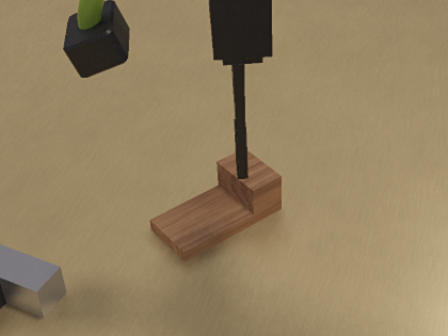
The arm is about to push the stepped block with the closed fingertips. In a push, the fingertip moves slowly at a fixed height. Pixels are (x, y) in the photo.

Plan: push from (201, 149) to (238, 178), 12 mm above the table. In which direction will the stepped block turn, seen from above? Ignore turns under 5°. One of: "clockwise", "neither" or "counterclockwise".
clockwise
